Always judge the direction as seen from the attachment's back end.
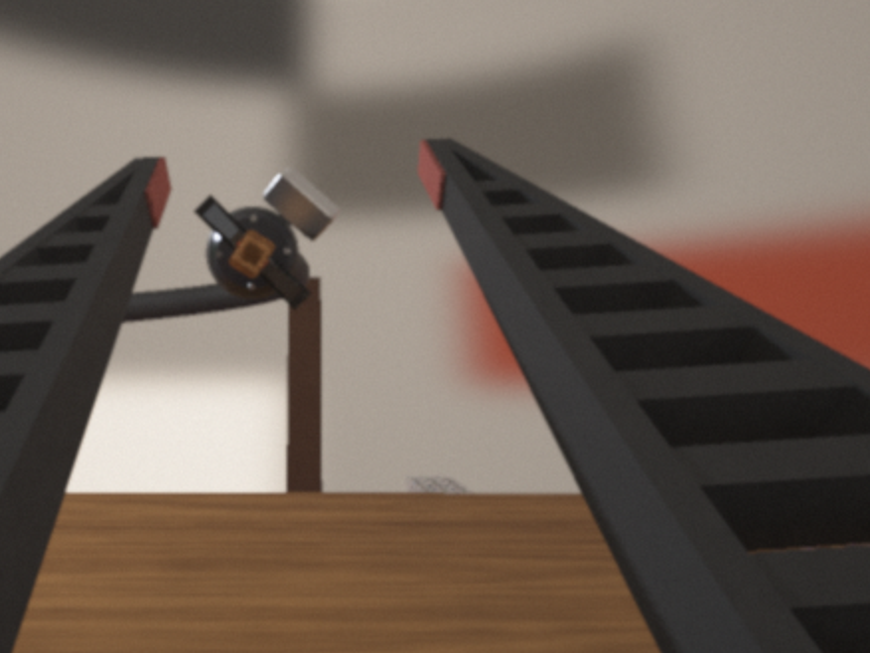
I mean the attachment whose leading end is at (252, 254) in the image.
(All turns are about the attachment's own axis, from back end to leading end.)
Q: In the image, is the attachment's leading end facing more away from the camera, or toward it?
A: Toward
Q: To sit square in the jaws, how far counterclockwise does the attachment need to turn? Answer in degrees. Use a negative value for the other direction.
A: 11.6
